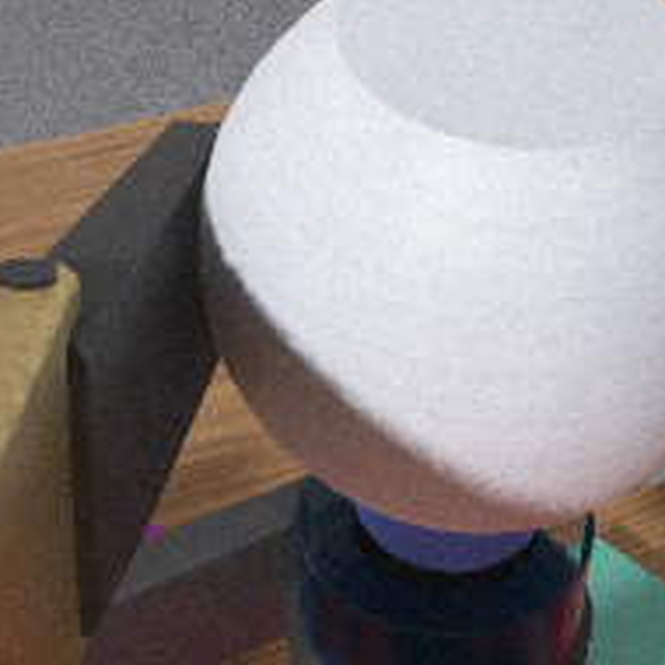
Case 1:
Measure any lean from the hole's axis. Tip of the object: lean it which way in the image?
Right
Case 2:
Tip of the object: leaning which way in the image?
Left
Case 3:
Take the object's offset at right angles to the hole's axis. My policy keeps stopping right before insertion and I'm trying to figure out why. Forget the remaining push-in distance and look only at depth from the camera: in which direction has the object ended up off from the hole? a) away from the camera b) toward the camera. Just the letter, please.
b
